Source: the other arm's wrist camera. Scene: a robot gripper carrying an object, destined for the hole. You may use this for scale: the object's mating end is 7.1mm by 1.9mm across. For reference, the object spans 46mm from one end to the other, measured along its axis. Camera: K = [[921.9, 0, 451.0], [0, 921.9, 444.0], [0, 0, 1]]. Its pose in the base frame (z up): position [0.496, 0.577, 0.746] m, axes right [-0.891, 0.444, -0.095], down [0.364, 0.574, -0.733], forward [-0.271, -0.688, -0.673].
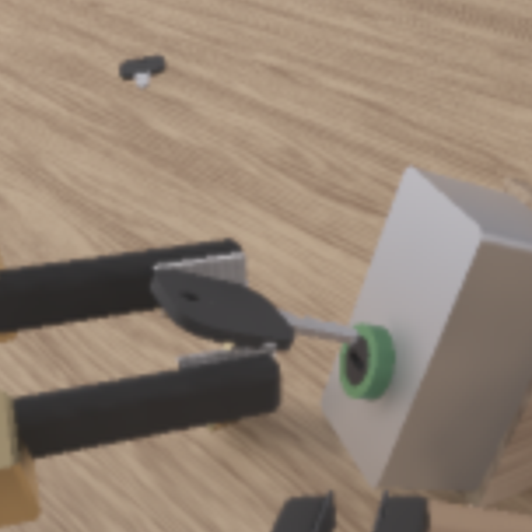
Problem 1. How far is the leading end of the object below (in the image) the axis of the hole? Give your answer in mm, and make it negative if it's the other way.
-6.0

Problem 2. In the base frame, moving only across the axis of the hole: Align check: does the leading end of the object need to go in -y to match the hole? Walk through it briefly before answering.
Move down in the image ≈ 6.0 mm, along [0.45, 0.45, -0.77]
Move away from the camera ≈ 20.7 mm, along [0.23, -0.89, -0.38]
y: 6.0 × 0.45 + 20.7 × -0.89 = -15.7 mm
Answer: yes

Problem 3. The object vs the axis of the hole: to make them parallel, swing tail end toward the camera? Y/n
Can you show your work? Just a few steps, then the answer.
If it were straight, the object would be seen about 61° from end-on
It's seen about 56° from end-on
Its tail end leans 61 - 56 = 5° toward the camera, so its tip points away from the camera
Answer: no

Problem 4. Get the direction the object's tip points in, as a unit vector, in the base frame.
[-0.82, -0.07, -0.57]

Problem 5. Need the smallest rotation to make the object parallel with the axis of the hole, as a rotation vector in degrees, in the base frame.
[2, 4, -3]

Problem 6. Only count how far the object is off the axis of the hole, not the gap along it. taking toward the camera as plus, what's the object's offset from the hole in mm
+20.7 mm

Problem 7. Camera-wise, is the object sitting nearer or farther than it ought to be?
nearer

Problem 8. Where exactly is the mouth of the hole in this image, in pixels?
(357, 360)

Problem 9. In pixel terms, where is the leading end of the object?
(356, 335)

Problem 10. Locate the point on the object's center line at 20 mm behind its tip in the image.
(279, 320)

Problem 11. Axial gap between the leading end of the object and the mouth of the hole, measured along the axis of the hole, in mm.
12.4 mm

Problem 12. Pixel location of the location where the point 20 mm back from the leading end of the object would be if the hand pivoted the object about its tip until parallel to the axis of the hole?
(274, 323)

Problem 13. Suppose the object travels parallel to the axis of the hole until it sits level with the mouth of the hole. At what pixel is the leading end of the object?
(402, 341)

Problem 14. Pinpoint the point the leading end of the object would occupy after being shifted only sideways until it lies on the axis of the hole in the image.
(312, 355)

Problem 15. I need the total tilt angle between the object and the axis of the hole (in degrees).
6

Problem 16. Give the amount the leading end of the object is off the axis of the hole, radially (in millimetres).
21.5
